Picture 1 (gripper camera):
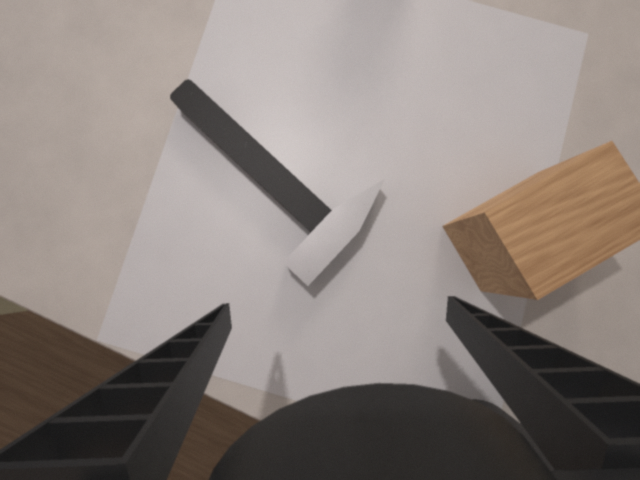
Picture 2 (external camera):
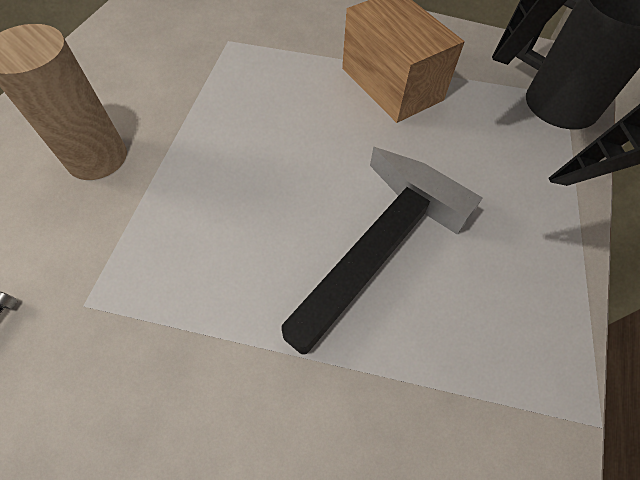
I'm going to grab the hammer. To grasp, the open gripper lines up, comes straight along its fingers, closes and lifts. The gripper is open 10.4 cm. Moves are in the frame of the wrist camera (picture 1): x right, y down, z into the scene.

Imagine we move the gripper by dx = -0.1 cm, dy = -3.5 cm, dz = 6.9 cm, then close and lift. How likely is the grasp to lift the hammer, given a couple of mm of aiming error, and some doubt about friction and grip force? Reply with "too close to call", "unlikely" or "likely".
too close to call

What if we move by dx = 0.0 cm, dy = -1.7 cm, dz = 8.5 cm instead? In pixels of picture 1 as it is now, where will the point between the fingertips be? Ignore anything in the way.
(332, 263)

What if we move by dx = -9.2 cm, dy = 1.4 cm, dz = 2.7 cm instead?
(175, 326)
